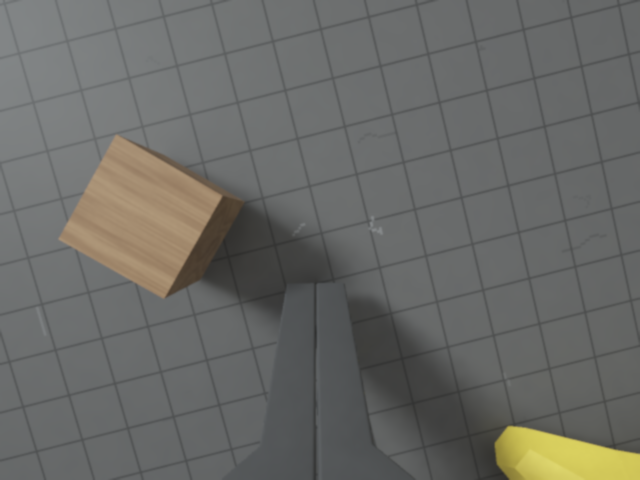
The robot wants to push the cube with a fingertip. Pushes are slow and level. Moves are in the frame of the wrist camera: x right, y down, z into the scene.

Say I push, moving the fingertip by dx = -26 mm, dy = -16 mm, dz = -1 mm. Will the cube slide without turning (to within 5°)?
Yes.

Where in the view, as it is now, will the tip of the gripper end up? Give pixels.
(207, 235)

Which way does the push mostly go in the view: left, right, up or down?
left

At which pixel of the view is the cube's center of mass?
(164, 217)

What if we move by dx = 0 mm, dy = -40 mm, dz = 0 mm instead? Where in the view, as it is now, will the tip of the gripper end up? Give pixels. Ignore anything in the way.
(315, 134)
